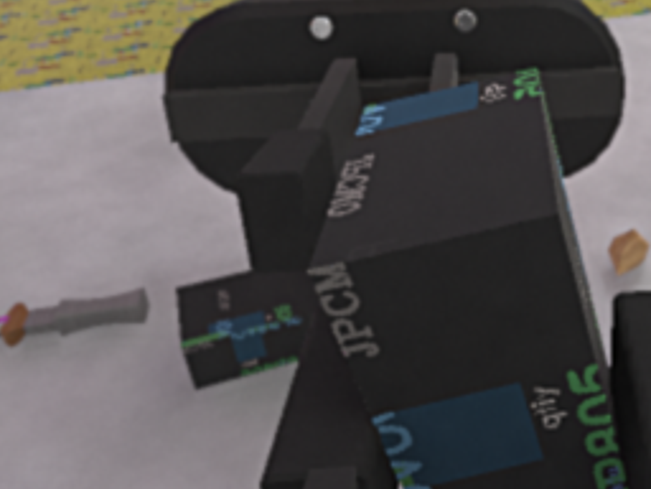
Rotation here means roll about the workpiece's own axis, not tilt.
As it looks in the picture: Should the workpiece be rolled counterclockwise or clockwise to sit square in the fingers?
Clockwise
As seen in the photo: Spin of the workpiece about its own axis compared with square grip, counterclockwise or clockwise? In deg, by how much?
Counterclockwise, 12°
